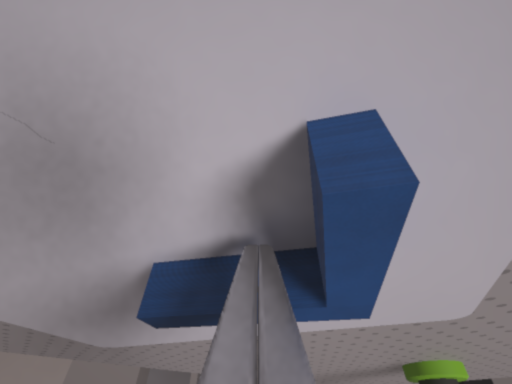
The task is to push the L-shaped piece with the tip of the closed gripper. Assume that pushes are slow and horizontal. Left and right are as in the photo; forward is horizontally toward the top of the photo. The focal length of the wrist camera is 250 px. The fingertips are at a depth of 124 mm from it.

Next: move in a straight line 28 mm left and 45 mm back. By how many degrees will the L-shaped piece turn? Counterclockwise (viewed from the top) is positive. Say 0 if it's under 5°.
10
